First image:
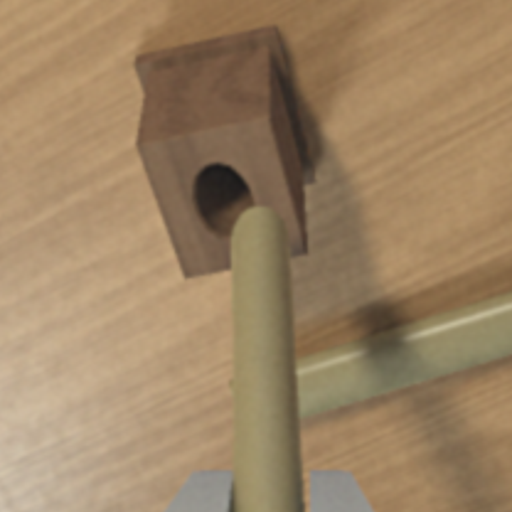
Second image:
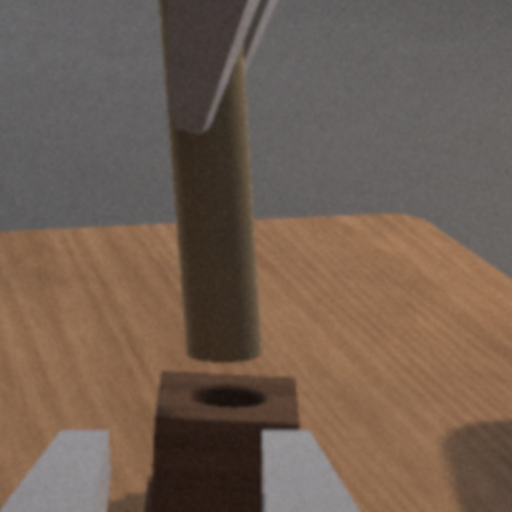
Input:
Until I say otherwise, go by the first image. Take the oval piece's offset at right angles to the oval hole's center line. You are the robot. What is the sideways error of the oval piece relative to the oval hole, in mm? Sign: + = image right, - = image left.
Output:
+6.0 mm

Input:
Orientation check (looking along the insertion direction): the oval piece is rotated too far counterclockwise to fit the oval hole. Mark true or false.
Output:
False

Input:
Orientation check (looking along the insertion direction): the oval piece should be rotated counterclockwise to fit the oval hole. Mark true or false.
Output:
True

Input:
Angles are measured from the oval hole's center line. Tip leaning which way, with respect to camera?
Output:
Toward the camera.
